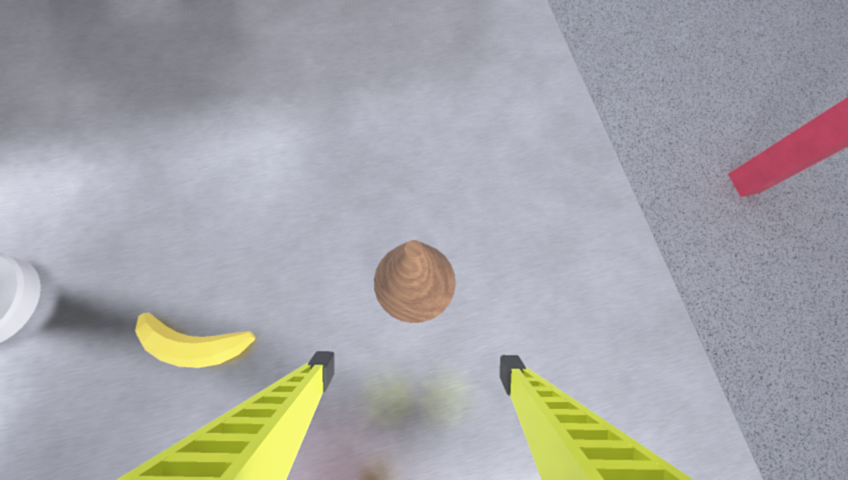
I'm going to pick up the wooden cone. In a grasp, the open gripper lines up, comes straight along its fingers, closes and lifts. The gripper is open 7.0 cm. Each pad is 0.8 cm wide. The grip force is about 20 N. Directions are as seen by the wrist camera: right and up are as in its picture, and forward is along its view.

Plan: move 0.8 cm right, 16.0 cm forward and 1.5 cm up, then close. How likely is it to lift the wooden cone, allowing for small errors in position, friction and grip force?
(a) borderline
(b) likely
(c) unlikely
c

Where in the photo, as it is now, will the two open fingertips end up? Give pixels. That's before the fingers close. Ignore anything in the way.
(388, 284) and (471, 285)

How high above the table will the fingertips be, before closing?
6.1 cm
